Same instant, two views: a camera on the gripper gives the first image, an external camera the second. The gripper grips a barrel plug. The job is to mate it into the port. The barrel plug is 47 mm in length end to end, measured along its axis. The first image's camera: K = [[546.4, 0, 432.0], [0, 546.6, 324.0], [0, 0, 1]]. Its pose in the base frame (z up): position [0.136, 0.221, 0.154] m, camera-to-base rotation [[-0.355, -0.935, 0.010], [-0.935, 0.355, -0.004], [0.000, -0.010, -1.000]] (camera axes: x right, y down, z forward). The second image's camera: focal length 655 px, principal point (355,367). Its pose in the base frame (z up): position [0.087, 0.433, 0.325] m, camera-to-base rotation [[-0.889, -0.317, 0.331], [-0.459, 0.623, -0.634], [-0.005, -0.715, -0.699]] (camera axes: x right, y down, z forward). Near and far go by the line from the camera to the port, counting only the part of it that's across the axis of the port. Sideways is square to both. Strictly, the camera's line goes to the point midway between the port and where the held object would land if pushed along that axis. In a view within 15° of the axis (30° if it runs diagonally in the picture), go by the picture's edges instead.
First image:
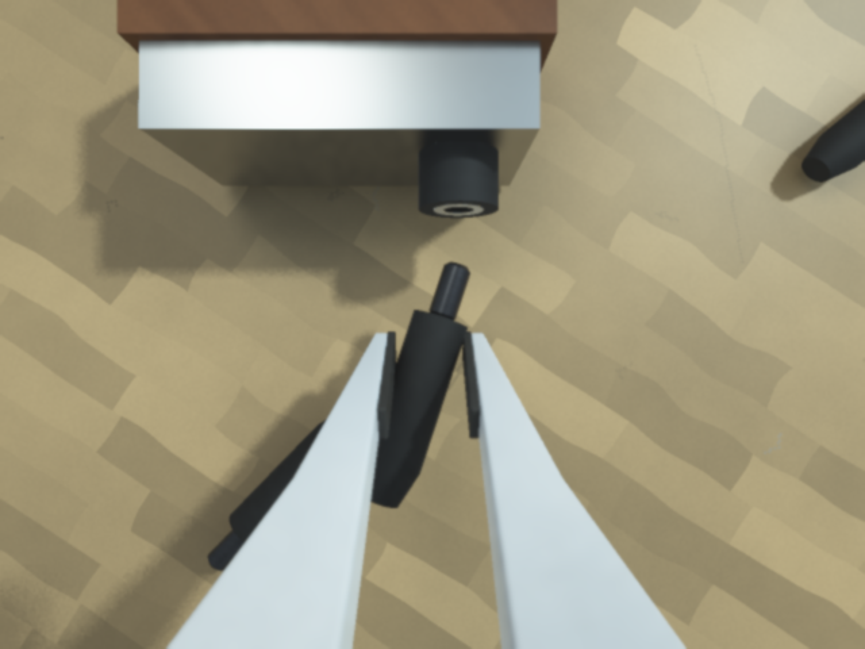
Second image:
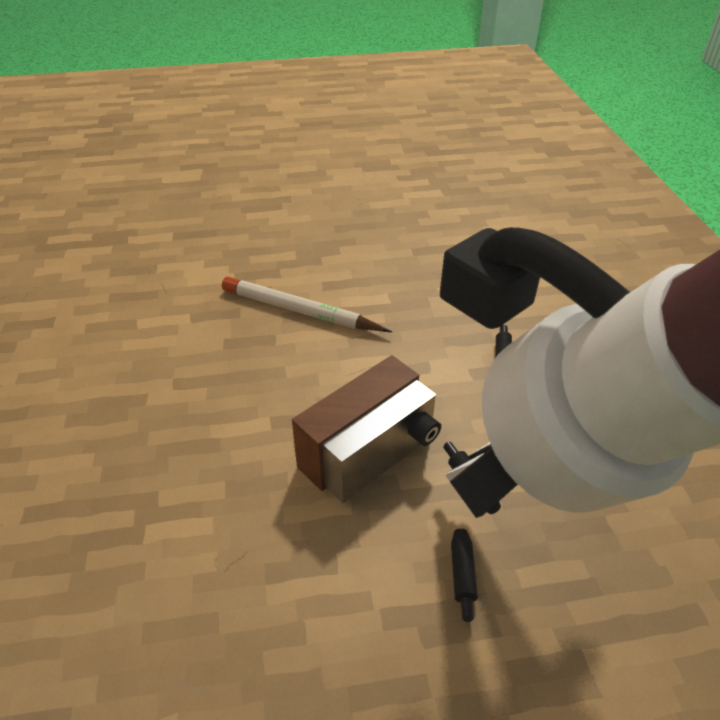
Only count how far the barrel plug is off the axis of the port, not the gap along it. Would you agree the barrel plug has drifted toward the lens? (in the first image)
Yes

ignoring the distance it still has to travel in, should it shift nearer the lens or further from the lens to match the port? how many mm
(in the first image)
further from the lens, 1.7 mm

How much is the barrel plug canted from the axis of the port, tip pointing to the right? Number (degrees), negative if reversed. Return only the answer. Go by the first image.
18

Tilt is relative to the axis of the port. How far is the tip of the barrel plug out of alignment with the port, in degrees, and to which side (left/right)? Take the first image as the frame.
18 degrees, right

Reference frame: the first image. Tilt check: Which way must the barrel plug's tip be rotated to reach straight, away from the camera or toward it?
The tip must be rotated 5° toward the camera.

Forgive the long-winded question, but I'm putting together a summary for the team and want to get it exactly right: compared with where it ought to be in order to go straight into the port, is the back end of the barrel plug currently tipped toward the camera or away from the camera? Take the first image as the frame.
Toward

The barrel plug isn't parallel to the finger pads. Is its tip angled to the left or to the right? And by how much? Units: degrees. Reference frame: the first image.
18° right
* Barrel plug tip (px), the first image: (458,265)
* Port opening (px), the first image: (458,209)
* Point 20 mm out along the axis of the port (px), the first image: (458,311)
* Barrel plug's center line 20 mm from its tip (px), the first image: (426,363)
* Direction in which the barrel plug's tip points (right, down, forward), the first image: [0.31, -0.95, 0.08]
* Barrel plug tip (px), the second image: (446,444)
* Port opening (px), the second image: (431,434)
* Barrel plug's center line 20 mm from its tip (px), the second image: (466,470)
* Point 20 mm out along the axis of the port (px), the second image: (459,456)
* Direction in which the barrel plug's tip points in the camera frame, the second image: [-0.40, -0.59, 0.70]
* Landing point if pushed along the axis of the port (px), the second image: (431,432)
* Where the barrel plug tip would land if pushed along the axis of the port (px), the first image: (458,208)

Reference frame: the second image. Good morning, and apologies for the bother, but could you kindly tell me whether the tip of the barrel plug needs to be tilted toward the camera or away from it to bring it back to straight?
Toward

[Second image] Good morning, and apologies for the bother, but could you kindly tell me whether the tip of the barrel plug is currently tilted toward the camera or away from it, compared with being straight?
Away
